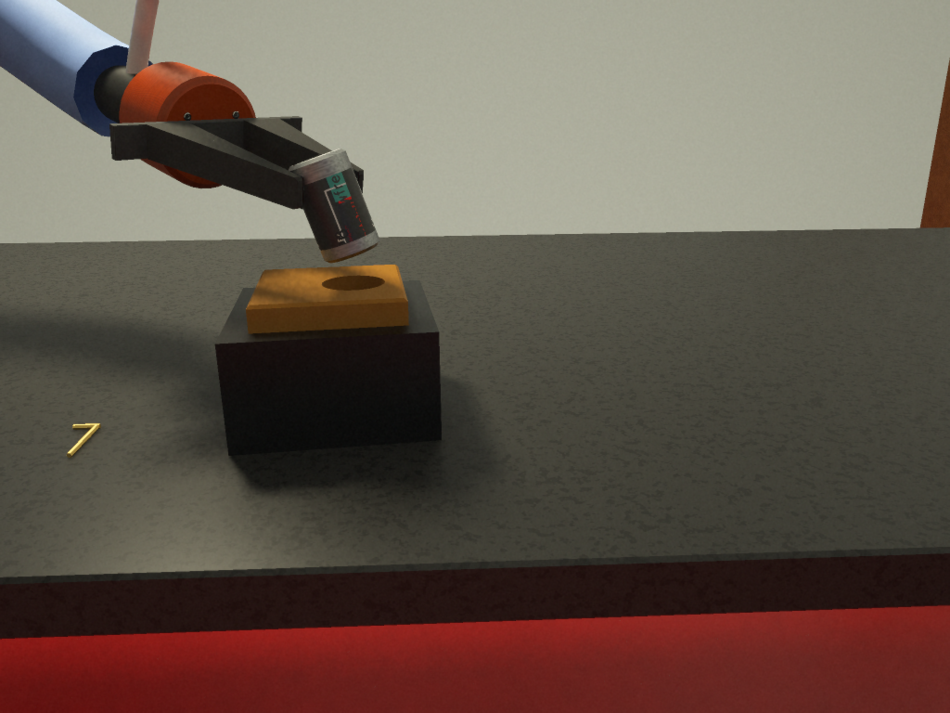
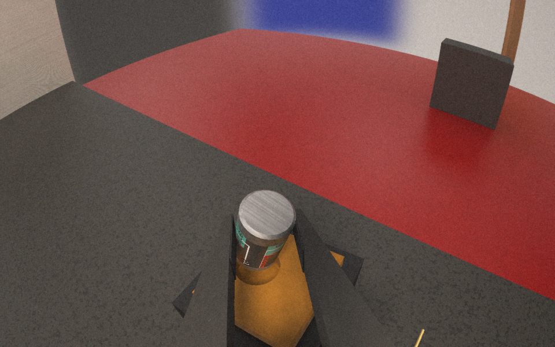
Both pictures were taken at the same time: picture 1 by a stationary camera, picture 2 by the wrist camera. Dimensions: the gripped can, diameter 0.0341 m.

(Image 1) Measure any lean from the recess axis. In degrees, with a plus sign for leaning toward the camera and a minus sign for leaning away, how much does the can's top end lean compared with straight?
-3°
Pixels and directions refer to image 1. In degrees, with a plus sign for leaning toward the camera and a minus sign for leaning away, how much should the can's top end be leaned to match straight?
+3°
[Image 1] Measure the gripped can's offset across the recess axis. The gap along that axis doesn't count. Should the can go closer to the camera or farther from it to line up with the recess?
Farther
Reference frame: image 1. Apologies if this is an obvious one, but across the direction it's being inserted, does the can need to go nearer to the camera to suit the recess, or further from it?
further
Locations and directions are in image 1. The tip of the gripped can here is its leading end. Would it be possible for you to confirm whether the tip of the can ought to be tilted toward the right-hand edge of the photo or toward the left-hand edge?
It ought to be tilted toward the left-hand edge.
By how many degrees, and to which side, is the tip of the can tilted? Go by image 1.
18° to the right
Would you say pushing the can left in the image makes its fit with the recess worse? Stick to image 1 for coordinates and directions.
No
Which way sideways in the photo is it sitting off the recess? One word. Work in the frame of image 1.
right
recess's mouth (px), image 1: [353, 282]
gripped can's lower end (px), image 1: [353, 253]
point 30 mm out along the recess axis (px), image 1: [350, 231]
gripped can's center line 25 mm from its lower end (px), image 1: [336, 211]
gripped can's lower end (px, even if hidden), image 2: [254, 250]
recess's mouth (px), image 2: [257, 265]
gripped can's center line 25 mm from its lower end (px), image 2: [260, 235]
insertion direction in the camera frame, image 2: [0.04, 0.79, 0.61]
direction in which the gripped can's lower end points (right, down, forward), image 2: [-0.20, 0.63, 0.75]
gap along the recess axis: 17.7 mm
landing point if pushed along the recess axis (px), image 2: [256, 263]
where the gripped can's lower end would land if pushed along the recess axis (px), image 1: [355, 283]
